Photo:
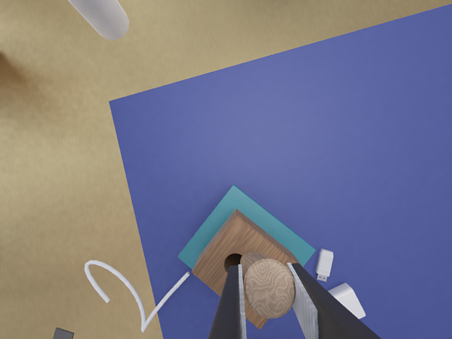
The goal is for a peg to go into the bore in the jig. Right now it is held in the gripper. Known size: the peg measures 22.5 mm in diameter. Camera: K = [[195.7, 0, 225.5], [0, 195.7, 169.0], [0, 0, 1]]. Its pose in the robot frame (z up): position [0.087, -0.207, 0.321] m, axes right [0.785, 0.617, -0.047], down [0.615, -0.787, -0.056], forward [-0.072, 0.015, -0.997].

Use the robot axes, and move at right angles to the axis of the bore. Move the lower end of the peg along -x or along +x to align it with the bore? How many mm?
8.6 mm -x
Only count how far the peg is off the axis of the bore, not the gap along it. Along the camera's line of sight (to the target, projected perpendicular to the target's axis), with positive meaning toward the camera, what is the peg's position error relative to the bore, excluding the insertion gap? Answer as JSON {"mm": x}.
{"mm": 4.3}
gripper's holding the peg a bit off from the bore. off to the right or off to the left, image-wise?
to the right
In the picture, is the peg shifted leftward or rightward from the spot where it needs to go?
It's shifted rightward.
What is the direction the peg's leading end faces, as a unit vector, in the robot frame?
[0.19, -0.23, -0.95]
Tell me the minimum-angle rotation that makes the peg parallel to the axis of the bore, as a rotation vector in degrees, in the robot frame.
[13, 11, 0]
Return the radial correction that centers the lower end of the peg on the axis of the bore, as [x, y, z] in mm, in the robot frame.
[-8.6, -14.2, 0.0]
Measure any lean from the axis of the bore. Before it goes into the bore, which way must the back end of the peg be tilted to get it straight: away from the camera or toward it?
The back end must be tilted 17° away from the camera.
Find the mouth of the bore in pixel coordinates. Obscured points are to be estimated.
(235, 265)
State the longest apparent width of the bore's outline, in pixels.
24
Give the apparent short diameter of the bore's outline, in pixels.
23
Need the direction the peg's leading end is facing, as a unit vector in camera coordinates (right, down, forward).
[0.05, 0.35, 0.93]
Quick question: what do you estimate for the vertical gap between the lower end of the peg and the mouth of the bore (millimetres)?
10.1
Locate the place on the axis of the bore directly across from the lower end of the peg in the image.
(235, 269)
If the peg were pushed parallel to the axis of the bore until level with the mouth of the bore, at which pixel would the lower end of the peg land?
(251, 259)
